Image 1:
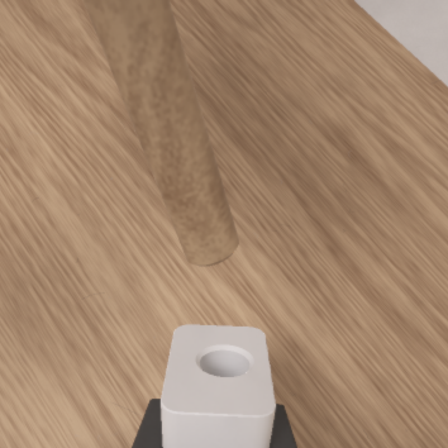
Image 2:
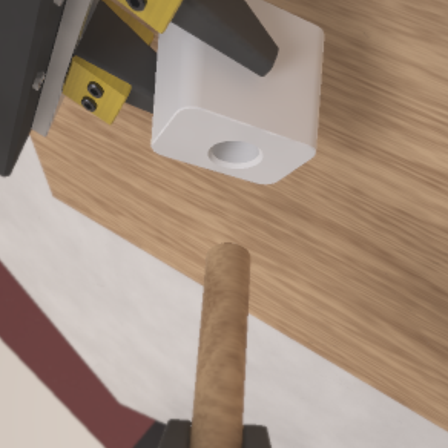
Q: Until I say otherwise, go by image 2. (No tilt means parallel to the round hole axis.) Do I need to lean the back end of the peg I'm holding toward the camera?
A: No.
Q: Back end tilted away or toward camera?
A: toward
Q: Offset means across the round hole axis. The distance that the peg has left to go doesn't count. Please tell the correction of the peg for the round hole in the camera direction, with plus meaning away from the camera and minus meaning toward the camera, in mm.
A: +5 mm
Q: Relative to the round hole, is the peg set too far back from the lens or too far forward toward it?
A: Too far forward toward the lens, 5 mm.
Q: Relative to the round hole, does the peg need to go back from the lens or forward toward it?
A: Back from the lens, 5 mm.
